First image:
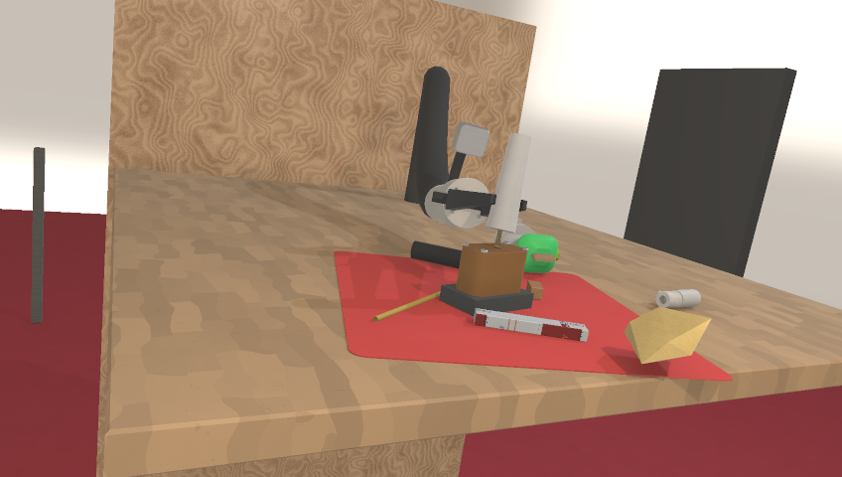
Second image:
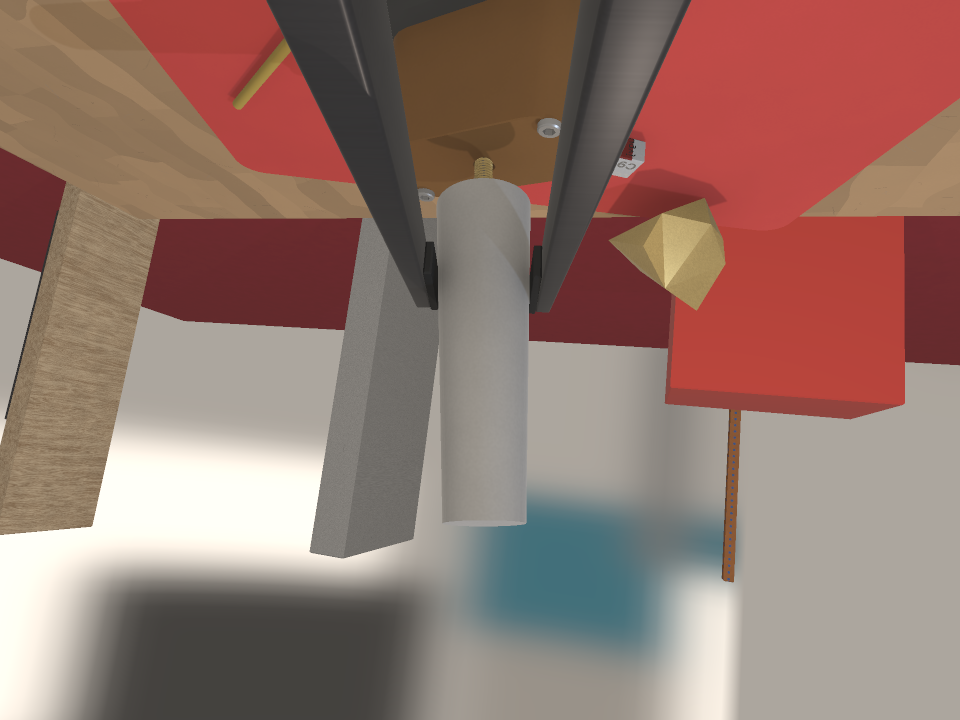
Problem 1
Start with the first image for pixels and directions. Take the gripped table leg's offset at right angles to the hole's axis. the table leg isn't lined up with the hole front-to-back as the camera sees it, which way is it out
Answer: back, away from the camera
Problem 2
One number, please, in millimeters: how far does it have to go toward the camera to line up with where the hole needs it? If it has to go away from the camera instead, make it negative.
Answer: +3.0 mm
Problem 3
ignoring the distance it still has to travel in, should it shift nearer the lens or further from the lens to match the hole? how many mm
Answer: nearer the lens, 3.0 mm
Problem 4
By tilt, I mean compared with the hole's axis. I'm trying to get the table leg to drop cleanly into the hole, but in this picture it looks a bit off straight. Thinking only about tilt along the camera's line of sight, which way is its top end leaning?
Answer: Away from the camera
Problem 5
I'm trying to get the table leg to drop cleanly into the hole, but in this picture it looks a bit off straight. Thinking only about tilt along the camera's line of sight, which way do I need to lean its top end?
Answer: Toward the camera
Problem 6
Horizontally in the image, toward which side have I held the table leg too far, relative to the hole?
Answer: The left.
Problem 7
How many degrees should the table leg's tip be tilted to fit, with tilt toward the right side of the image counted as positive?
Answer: 3°
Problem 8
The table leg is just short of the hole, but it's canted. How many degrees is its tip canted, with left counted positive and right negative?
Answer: +3°
